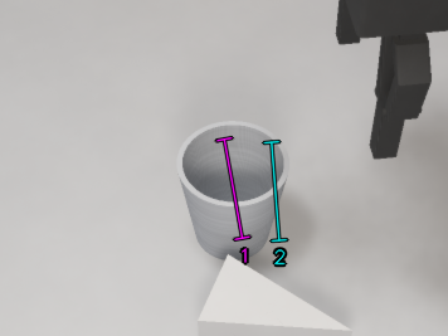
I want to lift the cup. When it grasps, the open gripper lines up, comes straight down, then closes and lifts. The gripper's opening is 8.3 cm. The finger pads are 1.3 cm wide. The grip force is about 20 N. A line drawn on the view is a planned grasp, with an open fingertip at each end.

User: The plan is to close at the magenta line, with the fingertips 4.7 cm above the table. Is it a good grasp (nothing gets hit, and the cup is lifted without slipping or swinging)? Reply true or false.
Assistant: true
